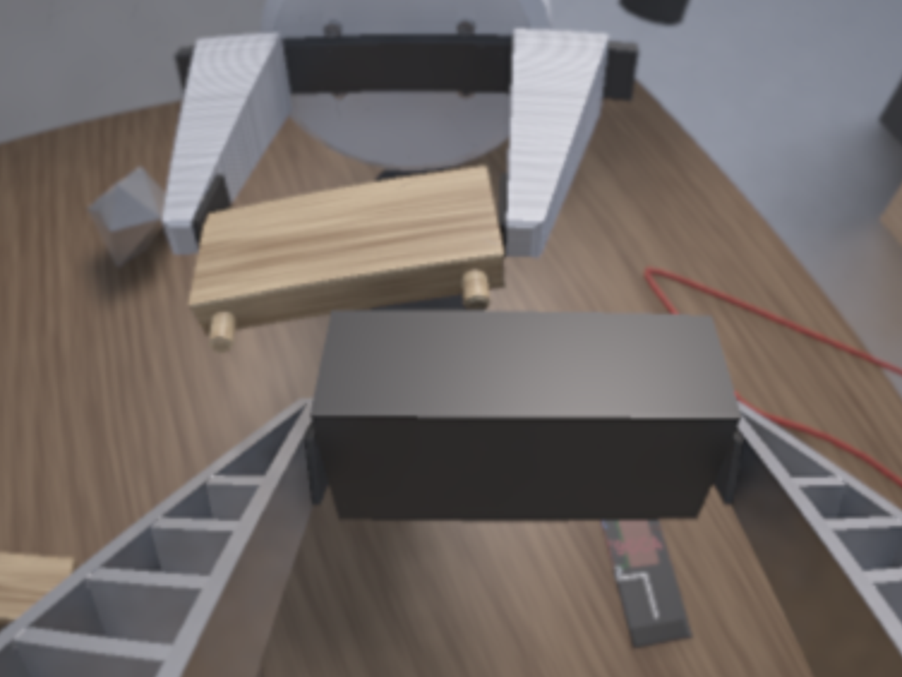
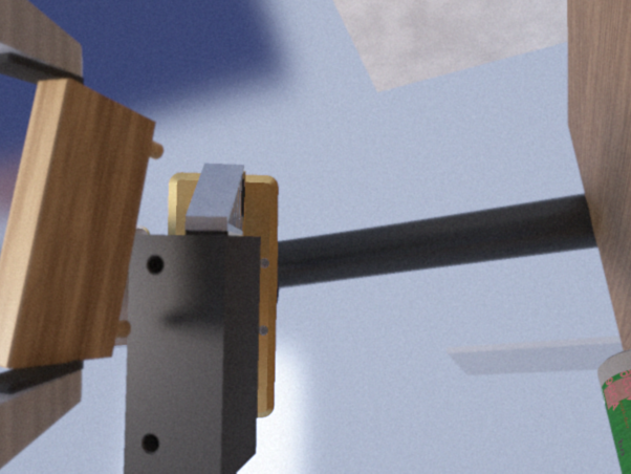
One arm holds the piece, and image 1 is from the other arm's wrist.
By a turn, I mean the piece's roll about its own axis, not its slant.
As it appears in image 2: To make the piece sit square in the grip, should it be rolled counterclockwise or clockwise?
Counterclockwise
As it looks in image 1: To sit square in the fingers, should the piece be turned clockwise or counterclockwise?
Clockwise
